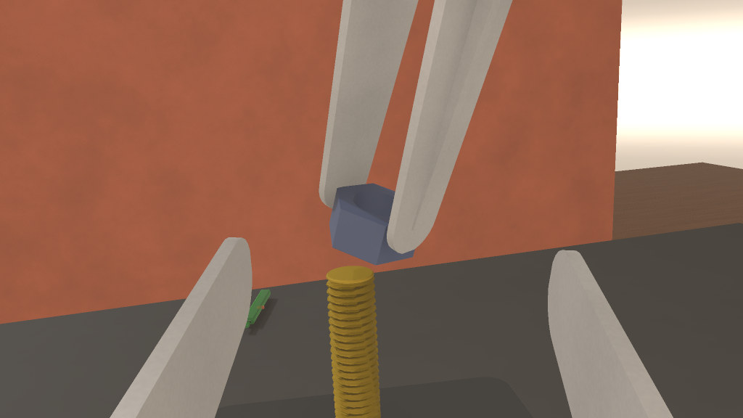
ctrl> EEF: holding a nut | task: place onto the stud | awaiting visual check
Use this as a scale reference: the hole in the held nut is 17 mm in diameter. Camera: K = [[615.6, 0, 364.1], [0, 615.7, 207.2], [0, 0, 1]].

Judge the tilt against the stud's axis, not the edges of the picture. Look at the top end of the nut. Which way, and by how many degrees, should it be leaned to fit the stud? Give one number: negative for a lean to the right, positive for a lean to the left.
+14°
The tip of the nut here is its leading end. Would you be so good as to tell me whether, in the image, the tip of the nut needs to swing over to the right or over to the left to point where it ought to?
It needs to swing 14° over to the right.
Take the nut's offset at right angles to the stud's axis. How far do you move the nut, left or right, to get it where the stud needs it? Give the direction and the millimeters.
6.9 mm left
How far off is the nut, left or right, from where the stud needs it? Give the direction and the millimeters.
6.9 mm right
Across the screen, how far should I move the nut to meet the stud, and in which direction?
6.9 mm to the left
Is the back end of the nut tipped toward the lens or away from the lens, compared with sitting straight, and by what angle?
Toward the lens, 14°
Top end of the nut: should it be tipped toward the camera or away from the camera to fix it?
away
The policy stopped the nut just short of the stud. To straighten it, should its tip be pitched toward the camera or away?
Its tip should be pitched toward the camera.
